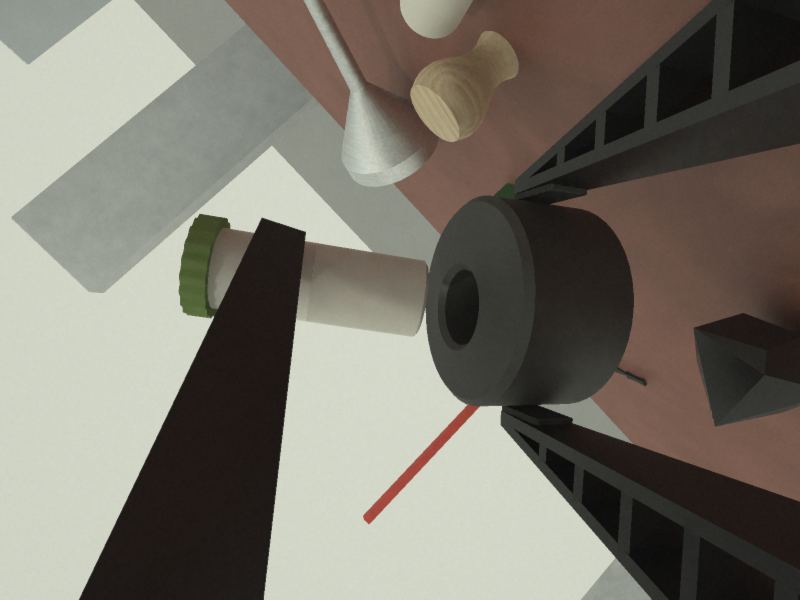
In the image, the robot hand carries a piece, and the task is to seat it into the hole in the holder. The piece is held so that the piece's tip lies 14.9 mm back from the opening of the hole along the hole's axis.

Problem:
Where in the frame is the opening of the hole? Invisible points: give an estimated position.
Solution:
(456, 306)

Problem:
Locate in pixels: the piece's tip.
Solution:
(420, 299)

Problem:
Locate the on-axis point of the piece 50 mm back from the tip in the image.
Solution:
(262, 274)

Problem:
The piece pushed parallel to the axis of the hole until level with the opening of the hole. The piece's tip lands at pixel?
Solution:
(461, 301)

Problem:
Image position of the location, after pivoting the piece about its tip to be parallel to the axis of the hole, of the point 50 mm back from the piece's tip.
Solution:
(260, 289)

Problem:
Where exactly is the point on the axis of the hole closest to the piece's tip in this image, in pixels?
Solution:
(416, 304)

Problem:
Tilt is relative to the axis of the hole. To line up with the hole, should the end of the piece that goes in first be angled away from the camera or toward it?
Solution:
away

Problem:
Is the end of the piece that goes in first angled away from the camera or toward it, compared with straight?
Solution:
toward

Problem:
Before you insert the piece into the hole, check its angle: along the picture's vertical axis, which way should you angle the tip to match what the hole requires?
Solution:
Up

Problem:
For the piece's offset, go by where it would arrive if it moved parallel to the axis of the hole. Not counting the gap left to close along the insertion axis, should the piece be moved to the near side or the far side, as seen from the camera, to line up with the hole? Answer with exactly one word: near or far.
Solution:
far

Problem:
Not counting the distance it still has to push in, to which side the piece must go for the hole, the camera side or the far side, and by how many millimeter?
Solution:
To the far side, 3.4 mm.
